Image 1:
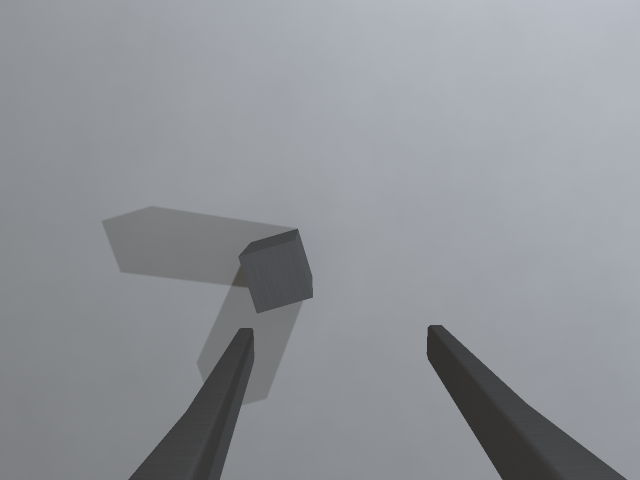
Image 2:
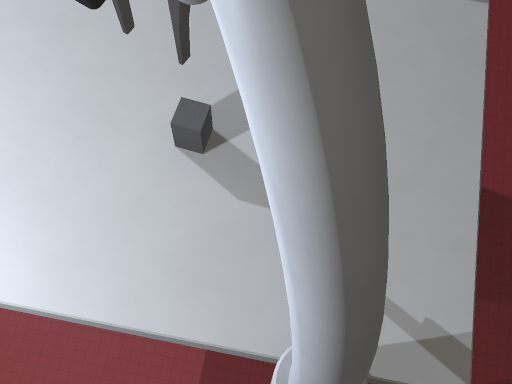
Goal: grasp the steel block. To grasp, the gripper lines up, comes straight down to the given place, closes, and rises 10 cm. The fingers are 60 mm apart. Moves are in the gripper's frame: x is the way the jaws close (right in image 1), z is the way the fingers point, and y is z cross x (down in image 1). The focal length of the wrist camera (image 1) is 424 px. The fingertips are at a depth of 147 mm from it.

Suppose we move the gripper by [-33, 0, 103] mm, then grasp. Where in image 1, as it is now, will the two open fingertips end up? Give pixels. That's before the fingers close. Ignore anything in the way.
[220, 275] and [322, 274]

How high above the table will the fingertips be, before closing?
44 mm

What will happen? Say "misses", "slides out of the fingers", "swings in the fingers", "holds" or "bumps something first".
holds
